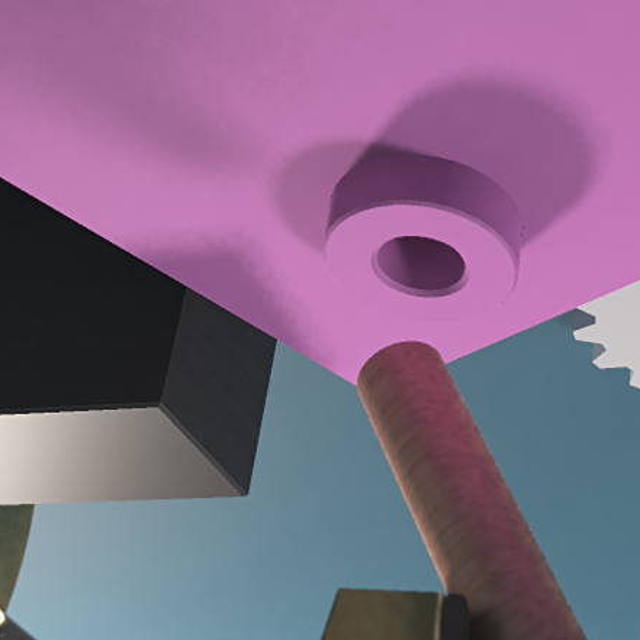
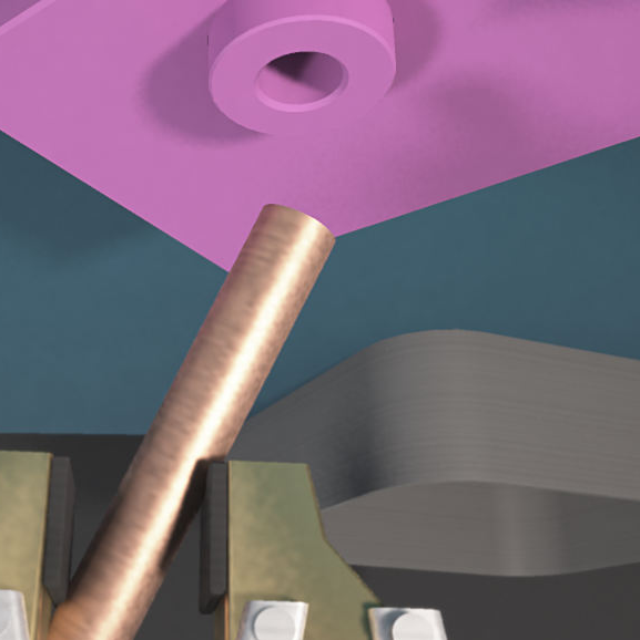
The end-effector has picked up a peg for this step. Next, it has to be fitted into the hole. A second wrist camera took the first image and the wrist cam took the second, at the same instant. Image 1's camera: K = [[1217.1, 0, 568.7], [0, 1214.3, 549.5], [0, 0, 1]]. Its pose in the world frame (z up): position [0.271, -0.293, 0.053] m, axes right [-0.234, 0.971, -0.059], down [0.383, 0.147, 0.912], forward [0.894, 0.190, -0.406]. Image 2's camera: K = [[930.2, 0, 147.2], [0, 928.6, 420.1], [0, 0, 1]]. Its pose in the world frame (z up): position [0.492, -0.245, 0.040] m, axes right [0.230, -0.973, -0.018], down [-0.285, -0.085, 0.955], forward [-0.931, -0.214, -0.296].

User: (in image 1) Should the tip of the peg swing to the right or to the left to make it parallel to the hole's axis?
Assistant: right
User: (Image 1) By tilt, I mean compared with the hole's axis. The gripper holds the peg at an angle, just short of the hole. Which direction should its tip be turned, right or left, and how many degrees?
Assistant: Right, 23 degrees
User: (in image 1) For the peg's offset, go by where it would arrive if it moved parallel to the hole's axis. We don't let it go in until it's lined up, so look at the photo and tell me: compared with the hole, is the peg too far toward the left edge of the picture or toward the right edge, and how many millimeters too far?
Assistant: Toward the left edge, 1 mm
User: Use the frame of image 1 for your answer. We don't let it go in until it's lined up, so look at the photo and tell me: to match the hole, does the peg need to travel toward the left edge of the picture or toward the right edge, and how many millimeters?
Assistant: Toward the right edge, 1 mm
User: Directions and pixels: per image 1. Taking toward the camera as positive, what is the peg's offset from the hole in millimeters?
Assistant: 4 mm
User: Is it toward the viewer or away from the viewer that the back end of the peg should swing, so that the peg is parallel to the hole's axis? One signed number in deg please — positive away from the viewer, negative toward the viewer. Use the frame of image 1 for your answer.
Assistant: +19
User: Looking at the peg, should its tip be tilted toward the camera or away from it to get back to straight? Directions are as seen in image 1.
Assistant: toward
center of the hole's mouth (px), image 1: (420, 267)
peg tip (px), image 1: (400, 376)
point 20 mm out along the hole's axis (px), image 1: (402, 407)
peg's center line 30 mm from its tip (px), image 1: (494, 570)
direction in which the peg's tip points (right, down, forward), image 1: [-0.39, -0.73, 0.56]
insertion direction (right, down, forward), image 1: [0.06, -0.91, 0.41]
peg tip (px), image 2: (298, 225)
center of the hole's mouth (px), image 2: (300, 83)
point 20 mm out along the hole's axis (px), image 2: (305, 218)
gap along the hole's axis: 18 mm
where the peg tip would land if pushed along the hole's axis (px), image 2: (294, 103)
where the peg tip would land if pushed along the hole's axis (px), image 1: (418, 245)
